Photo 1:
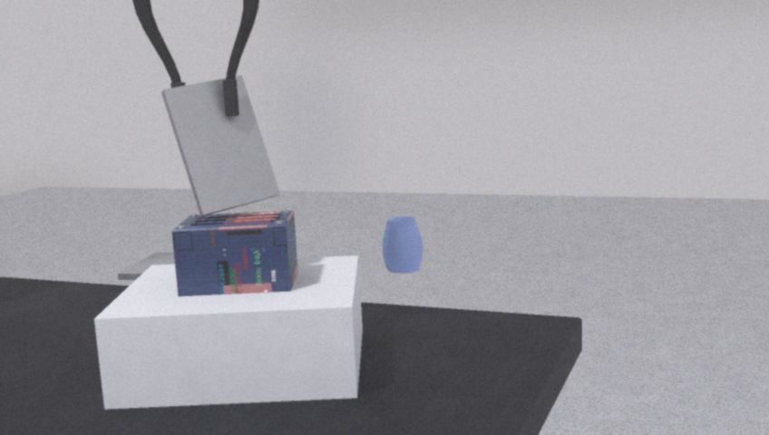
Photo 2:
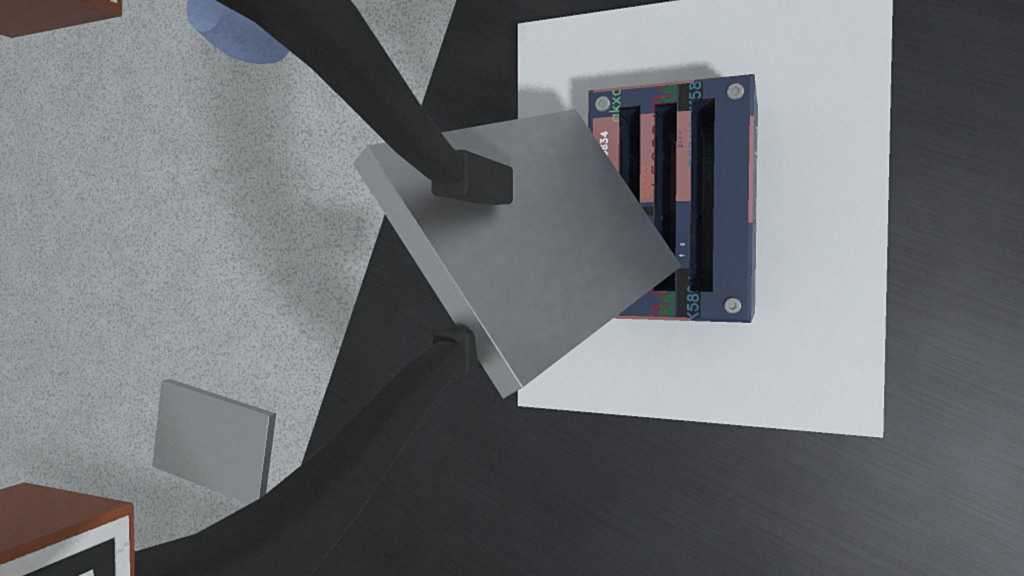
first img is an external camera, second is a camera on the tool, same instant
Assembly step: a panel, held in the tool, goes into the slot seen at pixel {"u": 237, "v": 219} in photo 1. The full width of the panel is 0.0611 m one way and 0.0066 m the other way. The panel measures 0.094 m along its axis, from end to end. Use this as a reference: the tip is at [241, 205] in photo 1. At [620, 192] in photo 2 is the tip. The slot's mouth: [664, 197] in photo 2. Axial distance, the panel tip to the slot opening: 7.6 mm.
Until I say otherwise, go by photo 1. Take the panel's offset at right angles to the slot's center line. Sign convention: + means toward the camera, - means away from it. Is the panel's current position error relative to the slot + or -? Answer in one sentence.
The error is -.
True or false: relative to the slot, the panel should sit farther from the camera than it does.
False
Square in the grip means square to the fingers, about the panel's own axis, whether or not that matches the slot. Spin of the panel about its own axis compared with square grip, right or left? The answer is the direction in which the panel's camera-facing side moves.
right
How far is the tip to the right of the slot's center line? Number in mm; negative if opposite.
4
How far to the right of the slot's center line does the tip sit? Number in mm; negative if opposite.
4
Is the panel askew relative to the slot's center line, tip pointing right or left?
right
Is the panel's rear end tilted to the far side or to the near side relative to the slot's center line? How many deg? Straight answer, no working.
16° to the far side
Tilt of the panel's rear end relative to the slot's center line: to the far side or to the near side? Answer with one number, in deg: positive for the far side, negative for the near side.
16
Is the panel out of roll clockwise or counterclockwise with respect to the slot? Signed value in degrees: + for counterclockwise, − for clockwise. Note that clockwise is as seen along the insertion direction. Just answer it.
32
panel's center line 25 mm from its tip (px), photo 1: [230, 172]
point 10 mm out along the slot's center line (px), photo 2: [659, 194]
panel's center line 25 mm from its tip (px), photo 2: [584, 207]
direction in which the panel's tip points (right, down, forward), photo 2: [0.55, -0.30, 0.78]
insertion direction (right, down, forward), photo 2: [0.37, -0.04, 0.93]
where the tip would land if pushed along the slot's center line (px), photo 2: [625, 194]
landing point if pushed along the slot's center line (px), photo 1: [242, 215]
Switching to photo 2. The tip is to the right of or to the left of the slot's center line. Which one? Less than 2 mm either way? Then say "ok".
left
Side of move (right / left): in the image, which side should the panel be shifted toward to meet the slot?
Right
